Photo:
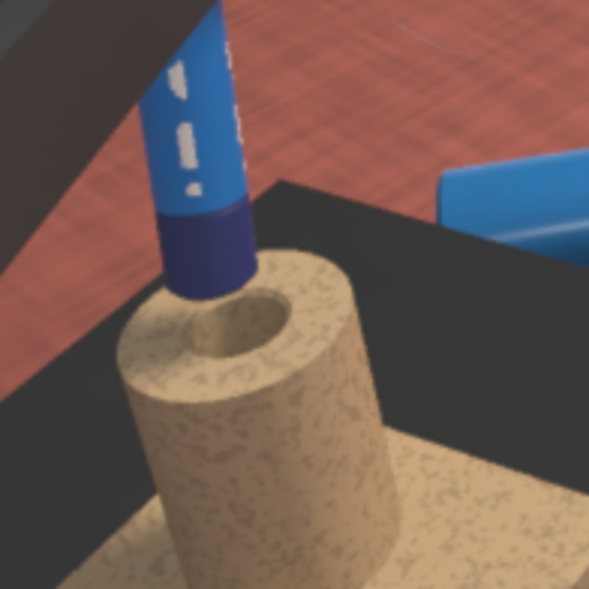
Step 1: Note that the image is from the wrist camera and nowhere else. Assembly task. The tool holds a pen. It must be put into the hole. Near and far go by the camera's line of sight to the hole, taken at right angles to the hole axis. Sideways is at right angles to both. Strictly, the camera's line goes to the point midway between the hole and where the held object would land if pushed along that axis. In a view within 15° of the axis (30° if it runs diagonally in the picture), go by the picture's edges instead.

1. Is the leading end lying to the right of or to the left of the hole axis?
Left
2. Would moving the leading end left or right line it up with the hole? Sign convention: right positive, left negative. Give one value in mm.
+1.2
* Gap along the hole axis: 5.7 mm
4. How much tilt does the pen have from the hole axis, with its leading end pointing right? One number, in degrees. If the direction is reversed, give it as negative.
-5.5
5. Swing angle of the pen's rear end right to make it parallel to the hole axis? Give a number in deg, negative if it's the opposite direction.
-5.5
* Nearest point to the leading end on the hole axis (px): (226, 282)
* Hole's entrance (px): (236, 322)
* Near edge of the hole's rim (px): (244, 350)
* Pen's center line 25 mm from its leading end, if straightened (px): (162, 96)
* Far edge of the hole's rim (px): (229, 295)
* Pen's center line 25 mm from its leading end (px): (182, 72)
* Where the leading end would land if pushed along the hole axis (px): (224, 324)
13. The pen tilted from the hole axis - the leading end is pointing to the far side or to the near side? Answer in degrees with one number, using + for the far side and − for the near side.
-10.5
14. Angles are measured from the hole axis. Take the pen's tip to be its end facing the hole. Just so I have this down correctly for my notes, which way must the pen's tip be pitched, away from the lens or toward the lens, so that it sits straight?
Away
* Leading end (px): (213, 284)
